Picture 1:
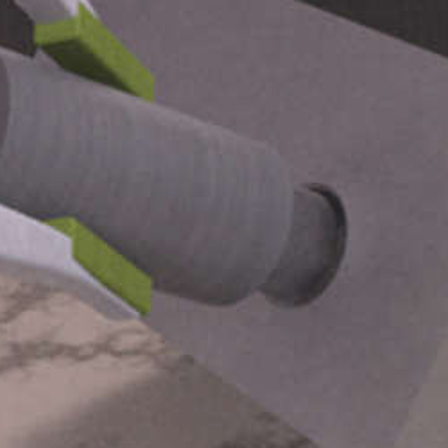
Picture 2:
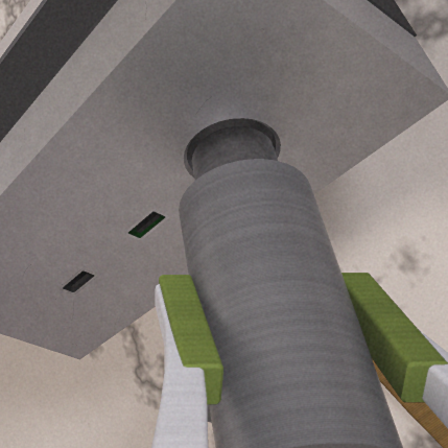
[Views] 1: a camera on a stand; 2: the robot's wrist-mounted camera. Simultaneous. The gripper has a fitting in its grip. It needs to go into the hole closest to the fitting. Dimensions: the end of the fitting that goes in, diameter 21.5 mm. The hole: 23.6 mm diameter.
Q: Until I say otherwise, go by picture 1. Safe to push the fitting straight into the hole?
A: Yes. It's lined up and straight, so guide it straight in.
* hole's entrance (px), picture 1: [299, 245]
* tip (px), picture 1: [299, 245]
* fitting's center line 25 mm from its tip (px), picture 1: [205, 215]
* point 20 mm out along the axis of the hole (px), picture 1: [225, 221]
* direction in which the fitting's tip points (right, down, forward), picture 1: [0.80, 0.16, 0.58]
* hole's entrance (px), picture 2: [231, 154]
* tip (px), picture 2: [231, 154]
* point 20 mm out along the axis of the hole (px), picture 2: [245, 211]
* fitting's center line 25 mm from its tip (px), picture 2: [250, 227]
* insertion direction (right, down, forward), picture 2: [-0.01, -0.72, 0.69]
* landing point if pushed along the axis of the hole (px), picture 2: [231, 154]
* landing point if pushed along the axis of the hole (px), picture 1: [299, 245]
